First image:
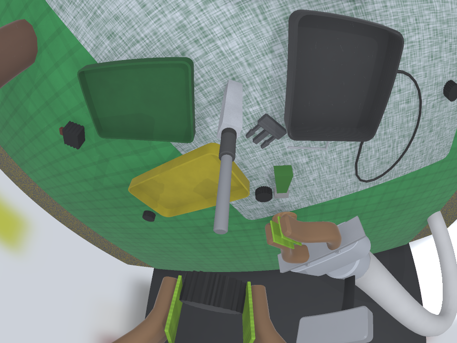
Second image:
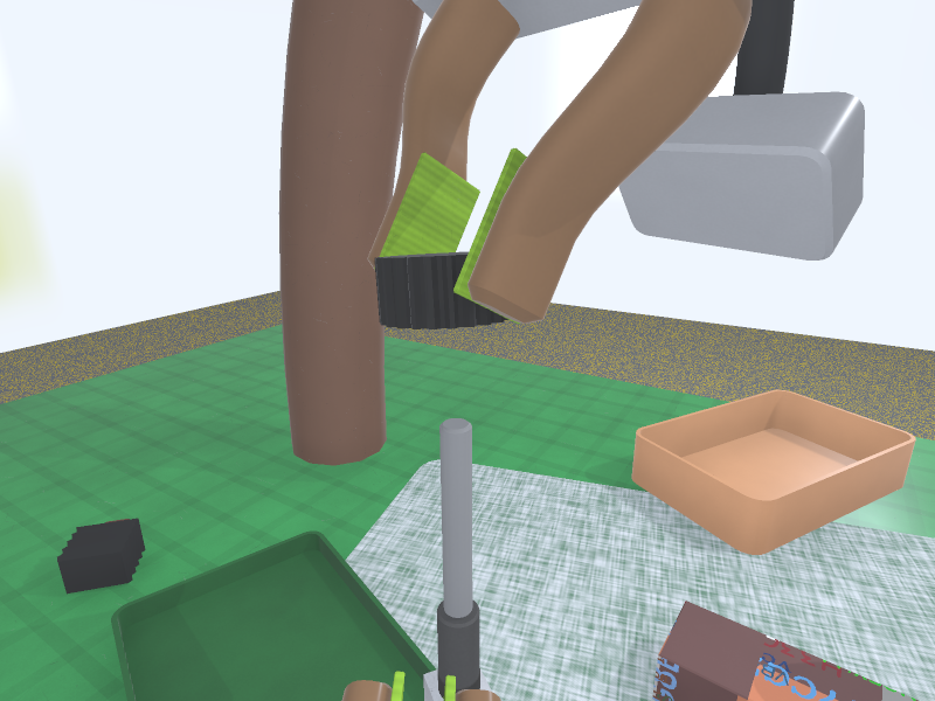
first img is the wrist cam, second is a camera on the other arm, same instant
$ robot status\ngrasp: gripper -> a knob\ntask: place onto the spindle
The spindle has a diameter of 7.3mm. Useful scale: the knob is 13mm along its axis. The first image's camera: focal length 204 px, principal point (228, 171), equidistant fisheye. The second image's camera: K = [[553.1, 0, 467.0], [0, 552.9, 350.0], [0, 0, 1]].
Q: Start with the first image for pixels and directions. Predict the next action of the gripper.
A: Tilt the knob's back end 7 degrees right and 2 degrees to the far side, pivoting on its leading end. Move the knob 1.7 mm to the near side. Then push it straight on.

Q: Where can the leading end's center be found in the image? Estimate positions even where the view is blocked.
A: (216, 281)

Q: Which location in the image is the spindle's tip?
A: (220, 231)

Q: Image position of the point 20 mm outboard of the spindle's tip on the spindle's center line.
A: (217, 270)

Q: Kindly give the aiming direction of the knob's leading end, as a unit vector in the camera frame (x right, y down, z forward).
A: [0.18, -0.71, 0.69]

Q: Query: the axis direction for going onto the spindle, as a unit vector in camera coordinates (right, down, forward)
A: [0.06, -0.75, 0.66]

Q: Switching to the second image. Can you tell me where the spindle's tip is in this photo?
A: (455, 423)

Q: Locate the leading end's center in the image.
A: (447, 318)

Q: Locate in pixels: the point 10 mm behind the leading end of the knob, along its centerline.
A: (445, 270)

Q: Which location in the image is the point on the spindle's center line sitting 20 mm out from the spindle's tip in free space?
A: (454, 338)

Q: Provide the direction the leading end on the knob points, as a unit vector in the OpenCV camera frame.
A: [0.05, 0.98, 0.19]

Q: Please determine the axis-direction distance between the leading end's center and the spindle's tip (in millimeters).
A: 24.6 mm

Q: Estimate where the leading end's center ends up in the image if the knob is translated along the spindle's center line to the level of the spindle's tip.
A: (449, 425)

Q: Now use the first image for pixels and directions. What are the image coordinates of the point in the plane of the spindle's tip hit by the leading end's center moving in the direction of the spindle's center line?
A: (220, 233)
